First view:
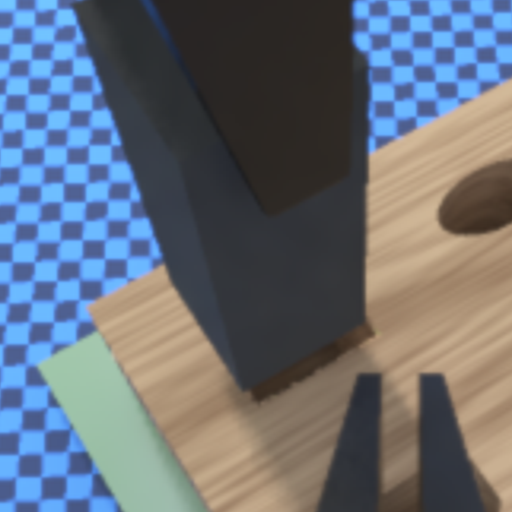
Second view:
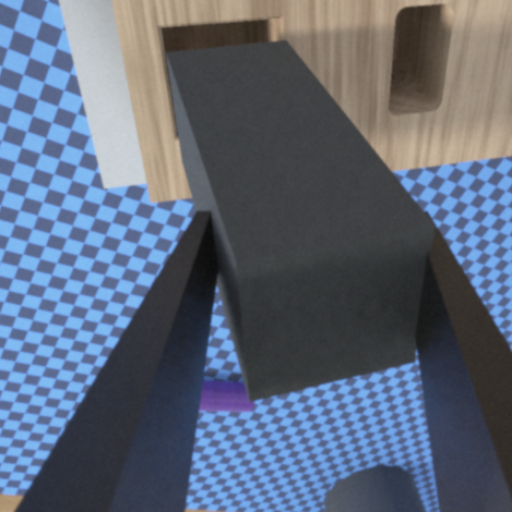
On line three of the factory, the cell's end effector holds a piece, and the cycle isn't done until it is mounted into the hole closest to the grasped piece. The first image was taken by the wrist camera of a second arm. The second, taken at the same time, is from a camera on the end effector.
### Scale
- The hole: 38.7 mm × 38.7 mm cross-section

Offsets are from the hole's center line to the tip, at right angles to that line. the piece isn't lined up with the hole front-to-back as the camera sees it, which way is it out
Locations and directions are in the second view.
back, away from the camera
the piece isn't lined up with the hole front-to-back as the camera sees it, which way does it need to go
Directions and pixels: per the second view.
forward, toward the camera
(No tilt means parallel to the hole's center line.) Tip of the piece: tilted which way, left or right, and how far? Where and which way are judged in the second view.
3° to the left
